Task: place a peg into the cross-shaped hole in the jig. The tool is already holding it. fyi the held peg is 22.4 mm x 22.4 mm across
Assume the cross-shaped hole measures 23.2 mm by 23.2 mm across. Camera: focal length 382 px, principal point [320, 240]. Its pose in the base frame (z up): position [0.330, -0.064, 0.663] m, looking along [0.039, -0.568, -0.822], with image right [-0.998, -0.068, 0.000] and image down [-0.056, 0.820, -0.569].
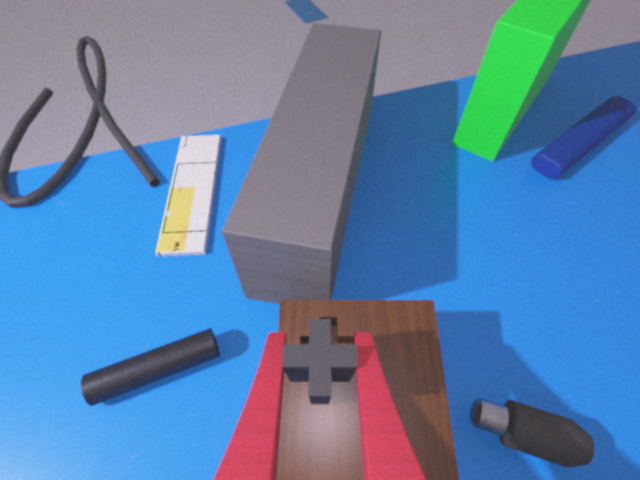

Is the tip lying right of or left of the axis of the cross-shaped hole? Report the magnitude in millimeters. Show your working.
Tip at [319, 372], cross-shaped hole at [328, 345]
Gap along the axis ≈ 2.0 mm
Pushed straight in, it lands at [319, 373]
Its miss has a component of 9.2 px left
Scale that way ≈ 2.55 px/mm
Offset = 9.2 / 2.55 = 3.6 mm
So: Left, 3.6 mm
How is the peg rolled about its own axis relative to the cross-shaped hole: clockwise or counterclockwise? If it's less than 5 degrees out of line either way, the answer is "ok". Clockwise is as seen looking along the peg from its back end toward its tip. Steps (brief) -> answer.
Across its tip, its midline runs from [290, 372] to [349, 372]
Matched to the cross-shaped hole, that would run from [290, 372] to [349, 372]
So it's rolled about 0°
So: ok
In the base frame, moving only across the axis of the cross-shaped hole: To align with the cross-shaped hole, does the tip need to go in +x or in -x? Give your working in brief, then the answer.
Move right ≈ 3.6 mm, along [-1.00, -0.07, 0.00]
Move down in the image ≈ -10.6 mm, along [-0.07, 0.99, -0.13]
x: 3.6 × -1.0 + -10.6 × -0.07 = -2.9 mm
So: -x
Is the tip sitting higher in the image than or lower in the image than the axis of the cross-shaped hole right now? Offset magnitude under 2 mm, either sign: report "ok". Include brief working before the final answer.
Tip at [319, 372], cross-shaped hole at [328, 345]
Gap along the axis ≈ 2.0 mm
Pushed straight in, it lands at [319, 373]
Its miss has a component of 28.0 px down in the image
Scale that way ≈ 2.64 px/mm
Offset = 28.0 / 2.64 = 10.6 mm
So: Lower
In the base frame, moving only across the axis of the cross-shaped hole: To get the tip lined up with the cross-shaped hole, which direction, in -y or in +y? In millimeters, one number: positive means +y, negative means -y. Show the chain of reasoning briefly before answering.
Move right ≈ 3.6 mm, along [-1.00, -0.07, 0.00]
Move down in the image ≈ -10.6 mm, along [-0.07, 0.99, -0.13]
y: 3.6 × -0.07 + -10.6 × 0.99 = -10.7 mm
So: -10.7
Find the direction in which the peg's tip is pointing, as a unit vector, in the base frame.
[0.01, -0.13, -0.99]
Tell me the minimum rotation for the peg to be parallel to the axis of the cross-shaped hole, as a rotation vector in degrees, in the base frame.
[0, 0, 0]
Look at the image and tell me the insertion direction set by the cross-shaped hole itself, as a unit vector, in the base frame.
[0.01, -0.13, -0.99]
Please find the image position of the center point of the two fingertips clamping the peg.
[320, 336]
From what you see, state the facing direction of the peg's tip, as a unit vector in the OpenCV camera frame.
[0.00, 0.45, 0.89]
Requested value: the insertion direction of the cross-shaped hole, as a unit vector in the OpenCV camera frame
[0.00, 0.45, 0.89]
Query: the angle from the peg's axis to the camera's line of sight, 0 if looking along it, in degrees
8 degrees
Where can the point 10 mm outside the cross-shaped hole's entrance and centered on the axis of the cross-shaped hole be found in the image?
[329, 339]
